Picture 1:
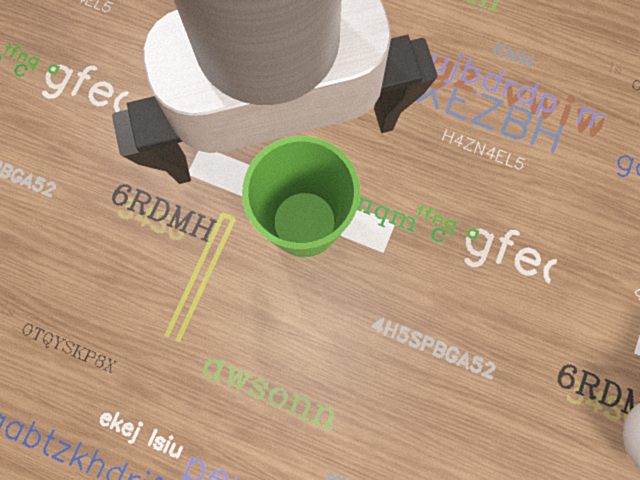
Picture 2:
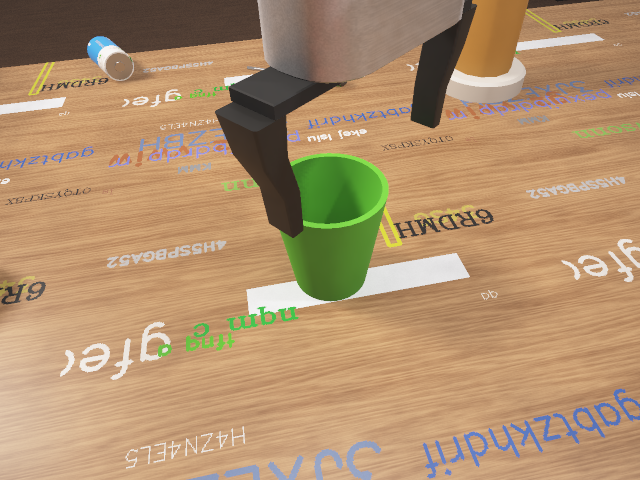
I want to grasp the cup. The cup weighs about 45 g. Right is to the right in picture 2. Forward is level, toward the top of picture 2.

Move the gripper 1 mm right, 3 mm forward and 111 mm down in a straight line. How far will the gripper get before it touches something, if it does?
About 82 mm
